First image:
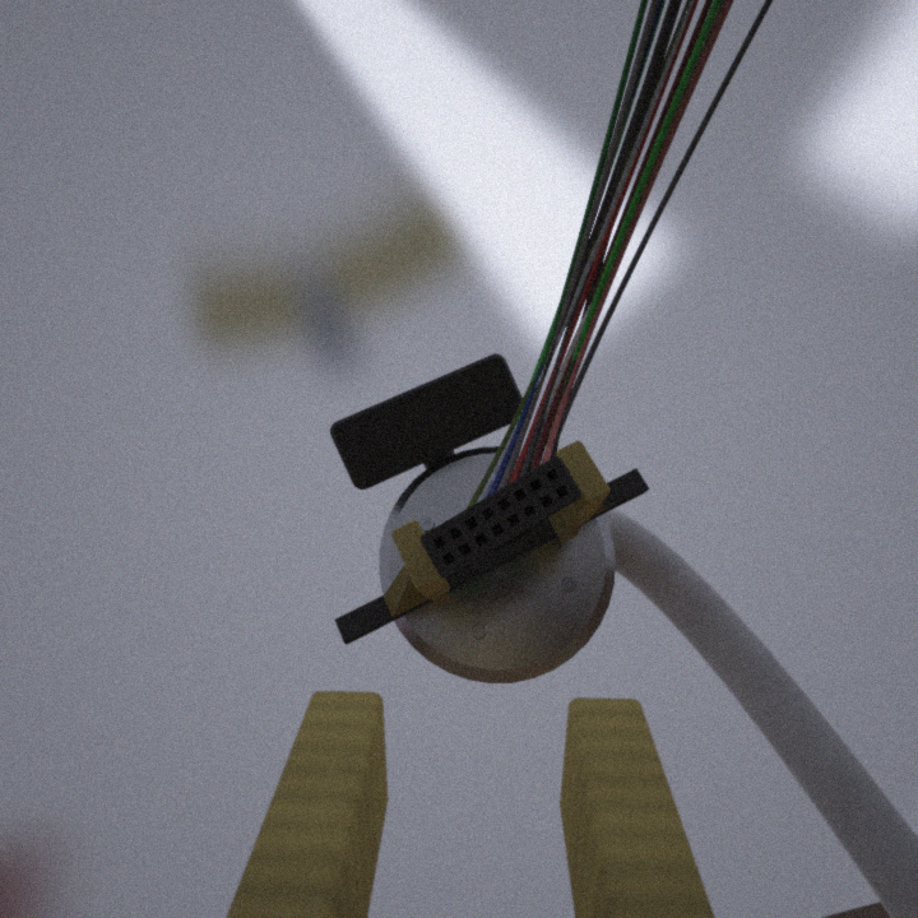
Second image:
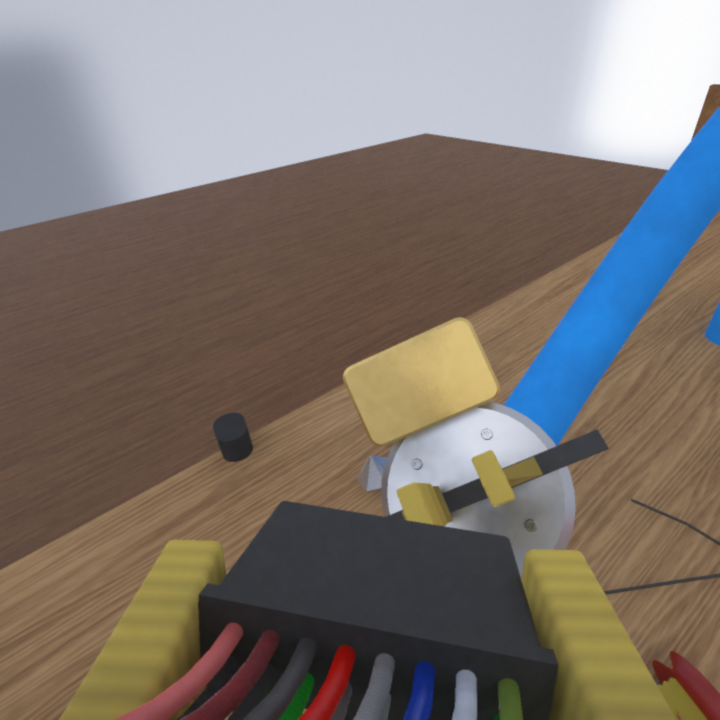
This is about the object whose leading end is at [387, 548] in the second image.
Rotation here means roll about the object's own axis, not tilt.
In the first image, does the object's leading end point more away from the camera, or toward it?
toward
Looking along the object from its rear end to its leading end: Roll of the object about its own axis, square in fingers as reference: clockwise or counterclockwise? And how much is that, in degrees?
clockwise, 4°
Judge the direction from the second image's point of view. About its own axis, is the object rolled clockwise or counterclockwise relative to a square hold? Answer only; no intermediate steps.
clockwise
